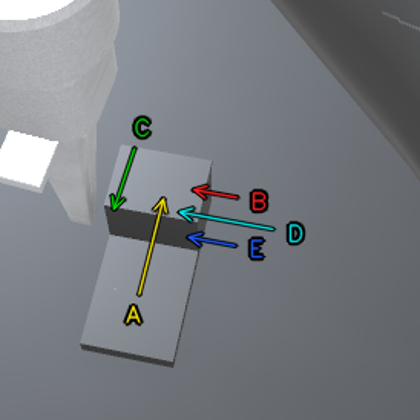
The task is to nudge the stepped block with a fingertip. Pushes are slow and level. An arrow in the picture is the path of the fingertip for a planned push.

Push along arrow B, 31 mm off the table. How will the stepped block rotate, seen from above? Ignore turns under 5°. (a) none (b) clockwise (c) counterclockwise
c
